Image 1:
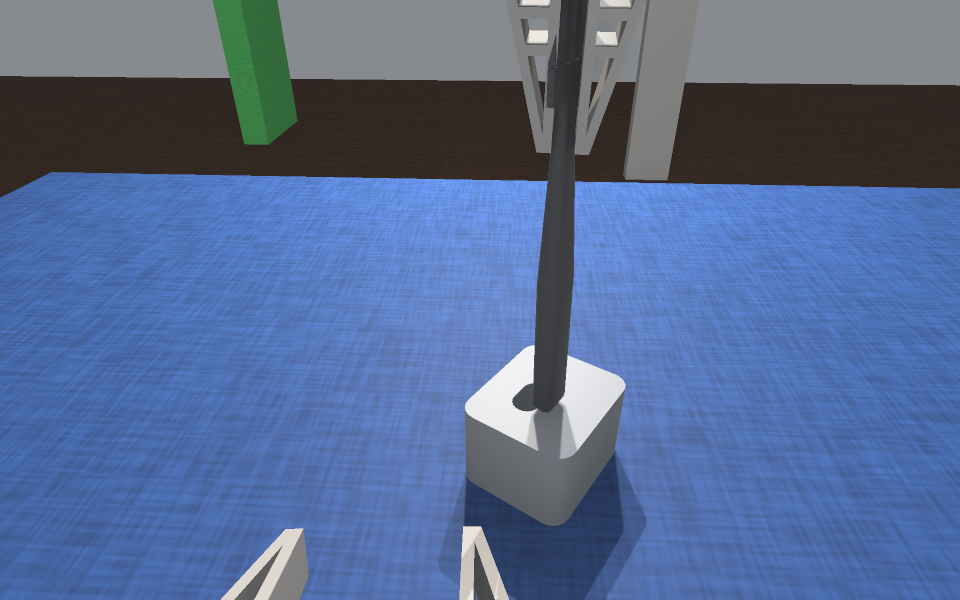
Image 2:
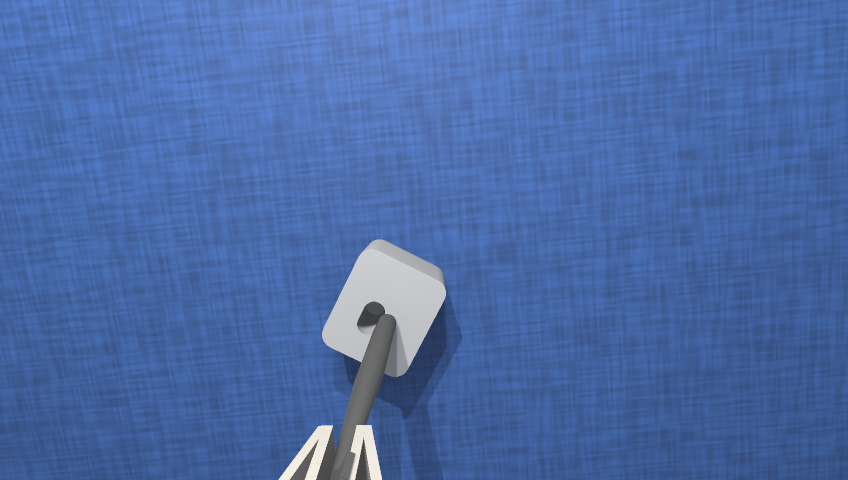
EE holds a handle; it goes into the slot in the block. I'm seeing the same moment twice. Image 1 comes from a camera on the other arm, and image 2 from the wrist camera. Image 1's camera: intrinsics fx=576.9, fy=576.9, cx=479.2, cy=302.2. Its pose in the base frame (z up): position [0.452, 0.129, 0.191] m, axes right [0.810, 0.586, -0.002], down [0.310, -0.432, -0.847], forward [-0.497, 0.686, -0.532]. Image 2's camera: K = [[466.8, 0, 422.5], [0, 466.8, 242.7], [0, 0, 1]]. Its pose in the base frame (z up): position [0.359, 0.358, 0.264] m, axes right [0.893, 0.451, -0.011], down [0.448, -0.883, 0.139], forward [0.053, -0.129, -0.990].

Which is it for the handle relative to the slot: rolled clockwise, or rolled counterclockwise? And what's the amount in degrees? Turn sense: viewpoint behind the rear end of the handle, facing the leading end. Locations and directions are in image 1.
1° counterclockwise
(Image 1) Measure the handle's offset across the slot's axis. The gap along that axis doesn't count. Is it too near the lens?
Yes
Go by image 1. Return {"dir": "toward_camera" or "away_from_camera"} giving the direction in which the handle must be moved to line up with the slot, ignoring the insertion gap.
{"dir": "away_from_camera"}
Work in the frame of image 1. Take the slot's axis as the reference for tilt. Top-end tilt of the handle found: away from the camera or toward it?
The top end is tilted 2° toward the camera.
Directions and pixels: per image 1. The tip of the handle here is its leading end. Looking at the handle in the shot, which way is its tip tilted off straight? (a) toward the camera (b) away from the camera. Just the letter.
b
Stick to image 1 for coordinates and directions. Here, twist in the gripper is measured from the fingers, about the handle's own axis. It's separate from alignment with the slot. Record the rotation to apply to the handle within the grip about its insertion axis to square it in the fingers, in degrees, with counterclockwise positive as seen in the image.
+27°
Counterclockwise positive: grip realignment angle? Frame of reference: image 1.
+27°
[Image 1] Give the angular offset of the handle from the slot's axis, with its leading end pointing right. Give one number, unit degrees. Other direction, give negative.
1
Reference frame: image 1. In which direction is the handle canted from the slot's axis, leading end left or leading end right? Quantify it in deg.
1° right
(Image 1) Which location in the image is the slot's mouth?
(530, 396)
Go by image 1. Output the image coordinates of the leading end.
(548, 404)
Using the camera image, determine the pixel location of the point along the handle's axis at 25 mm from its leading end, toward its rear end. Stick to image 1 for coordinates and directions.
(551, 354)
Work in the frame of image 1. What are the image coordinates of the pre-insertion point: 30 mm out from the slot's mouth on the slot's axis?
(534, 335)
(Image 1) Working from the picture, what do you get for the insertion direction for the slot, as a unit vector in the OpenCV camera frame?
[0.00, 0.85, 0.53]
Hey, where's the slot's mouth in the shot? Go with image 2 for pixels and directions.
(371, 318)
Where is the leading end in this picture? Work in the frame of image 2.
(385, 325)
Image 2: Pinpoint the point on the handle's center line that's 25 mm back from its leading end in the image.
(379, 344)
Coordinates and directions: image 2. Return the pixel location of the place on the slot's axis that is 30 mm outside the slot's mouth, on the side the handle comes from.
(362, 338)
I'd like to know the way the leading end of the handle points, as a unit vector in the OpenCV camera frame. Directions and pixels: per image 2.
[0.03, -0.17, 0.98]
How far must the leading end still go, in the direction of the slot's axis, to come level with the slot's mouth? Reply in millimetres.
0.3 mm
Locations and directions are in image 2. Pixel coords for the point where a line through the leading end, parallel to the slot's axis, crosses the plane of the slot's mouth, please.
(385, 325)
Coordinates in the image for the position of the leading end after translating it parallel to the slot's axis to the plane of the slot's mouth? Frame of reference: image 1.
(548, 405)
